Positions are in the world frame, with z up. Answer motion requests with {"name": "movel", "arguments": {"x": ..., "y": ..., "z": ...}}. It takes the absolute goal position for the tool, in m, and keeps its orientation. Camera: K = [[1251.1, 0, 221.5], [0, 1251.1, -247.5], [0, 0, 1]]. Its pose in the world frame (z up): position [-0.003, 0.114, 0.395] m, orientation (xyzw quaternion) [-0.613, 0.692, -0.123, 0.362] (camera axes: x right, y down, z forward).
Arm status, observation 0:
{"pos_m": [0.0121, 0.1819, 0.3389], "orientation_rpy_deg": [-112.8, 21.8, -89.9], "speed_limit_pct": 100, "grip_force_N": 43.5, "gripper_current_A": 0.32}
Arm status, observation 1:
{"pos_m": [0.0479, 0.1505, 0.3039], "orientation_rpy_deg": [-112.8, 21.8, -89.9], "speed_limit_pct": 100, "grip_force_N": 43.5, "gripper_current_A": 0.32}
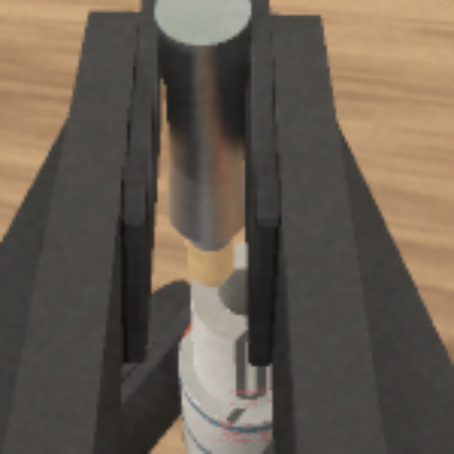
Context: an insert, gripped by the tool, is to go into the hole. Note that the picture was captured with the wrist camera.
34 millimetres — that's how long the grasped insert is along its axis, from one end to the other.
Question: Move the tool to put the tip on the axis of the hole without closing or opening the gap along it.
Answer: {"name": "movel", "arguments": {"x": 0.0478, "y": 0.1475, "z": 0.3029}}
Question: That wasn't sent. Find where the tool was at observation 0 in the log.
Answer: [0.0121, 0.1819, 0.3389]
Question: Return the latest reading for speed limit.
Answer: 100%
